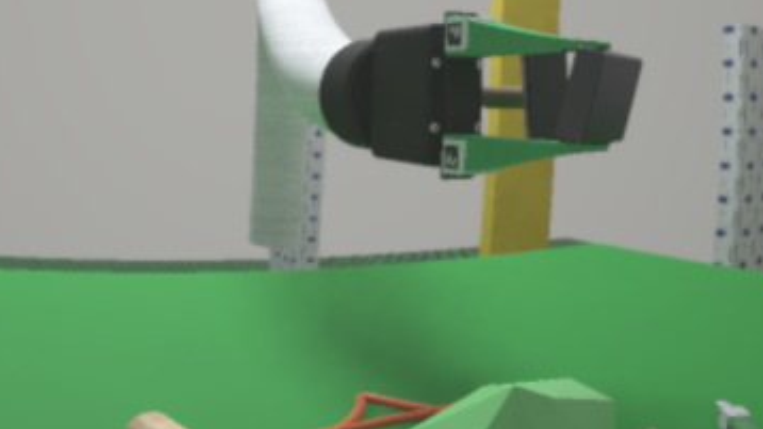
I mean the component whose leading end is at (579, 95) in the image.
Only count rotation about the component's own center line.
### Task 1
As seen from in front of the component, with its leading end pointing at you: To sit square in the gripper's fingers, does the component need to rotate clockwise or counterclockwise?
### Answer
counterclockwise
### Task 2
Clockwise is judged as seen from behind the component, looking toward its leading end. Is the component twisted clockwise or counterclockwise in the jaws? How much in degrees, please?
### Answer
counterclockwise, 15°
